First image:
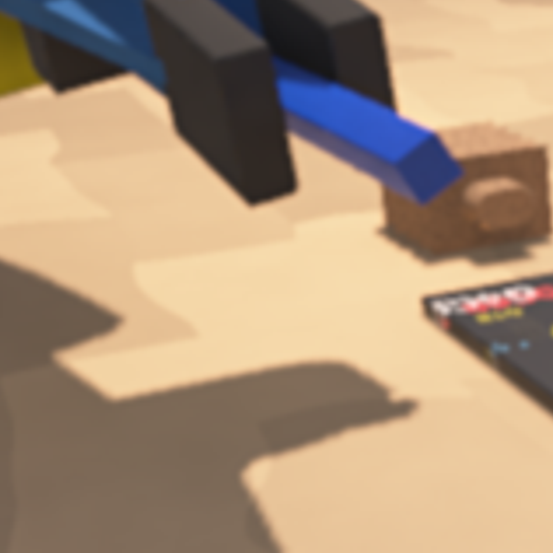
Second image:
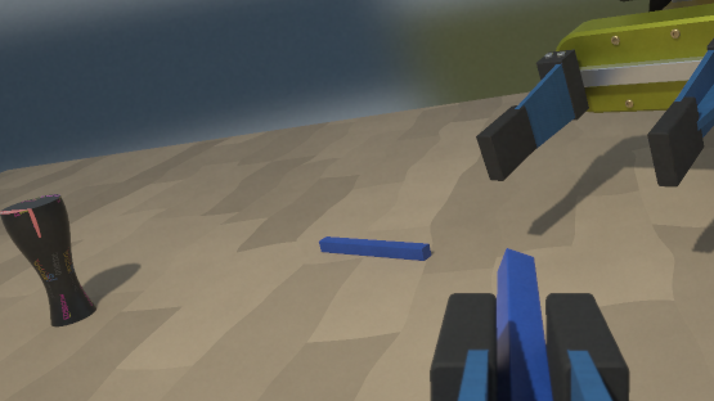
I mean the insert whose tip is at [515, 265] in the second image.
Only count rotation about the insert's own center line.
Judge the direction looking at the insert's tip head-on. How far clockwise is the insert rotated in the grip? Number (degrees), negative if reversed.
-20

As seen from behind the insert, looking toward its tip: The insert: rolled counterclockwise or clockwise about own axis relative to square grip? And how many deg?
clockwise, 20 degrees

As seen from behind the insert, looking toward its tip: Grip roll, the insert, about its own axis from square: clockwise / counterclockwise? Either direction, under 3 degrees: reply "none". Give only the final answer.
clockwise
